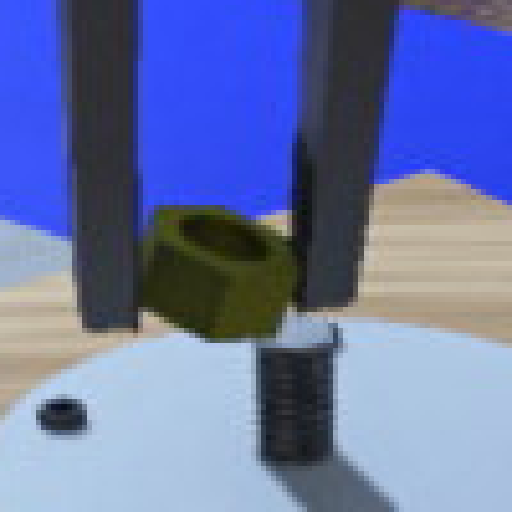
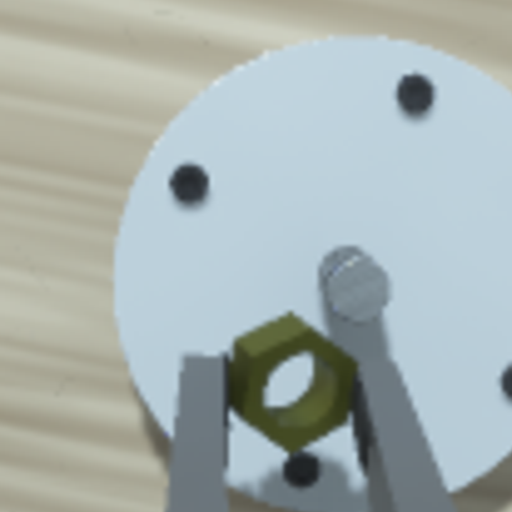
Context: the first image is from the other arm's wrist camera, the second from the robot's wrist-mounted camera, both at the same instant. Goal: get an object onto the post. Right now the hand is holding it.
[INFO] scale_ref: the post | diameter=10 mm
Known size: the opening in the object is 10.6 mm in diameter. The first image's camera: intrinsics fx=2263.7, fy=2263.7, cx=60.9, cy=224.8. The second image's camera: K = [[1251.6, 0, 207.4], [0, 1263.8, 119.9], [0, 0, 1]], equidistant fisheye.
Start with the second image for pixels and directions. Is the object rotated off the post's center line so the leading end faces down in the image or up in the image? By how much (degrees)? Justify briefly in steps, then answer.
Leading end at (279, 372)
10 mm back along its center line: (305, 395)
If it were straight, that would be at (284, 389)
The difference has a component of 6.9 px down in the image
At about 7.12 px/mm, that's 6.9 / 7.12 = 1.0 mm
Its tail end leans asin(1.0 / 10) = 6° that way, so its leading end points up in the image
So: 6 degrees up
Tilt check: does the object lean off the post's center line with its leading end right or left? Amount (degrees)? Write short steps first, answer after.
Leading end at (279, 372)
10 mm back along its center line: (305, 395)
If it were straight, that would be at (284, 389)
The difference has a component of 21.9 px right
At about 7.32 px/mm, that's 21.9 / 7.32 = 3.0 mm
Its tail end leans asin(3.0 / 10) = 17° that way, so its leading end points left
So: 17 degrees left
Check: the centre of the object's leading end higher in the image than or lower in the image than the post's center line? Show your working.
Leading end at (279, 372), post at (359, 291)
Gap along the axis ≈ 9.1 mm
Pushed straight on, it lands at (275, 357)
Its miss has a component of 65.7 px down in the image
Scale that way ≈ 6.55 px/mm
Offset = 65.7 / 6.55 = 10.0 mm
So: lower
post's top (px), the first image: (292, 331)
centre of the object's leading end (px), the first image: (203, 305)
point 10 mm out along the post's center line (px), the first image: (291, 252)
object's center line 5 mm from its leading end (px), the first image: (216, 266)
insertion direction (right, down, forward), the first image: [0.05, 0.93, 0.37]
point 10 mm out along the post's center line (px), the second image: (368, 303)
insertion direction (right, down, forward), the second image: [-0.01, -0.04, 1.00]
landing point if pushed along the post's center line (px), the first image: (205, 379)
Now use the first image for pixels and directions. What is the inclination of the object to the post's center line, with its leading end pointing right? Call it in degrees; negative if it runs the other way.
-18
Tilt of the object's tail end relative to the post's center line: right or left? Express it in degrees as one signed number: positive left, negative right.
-18
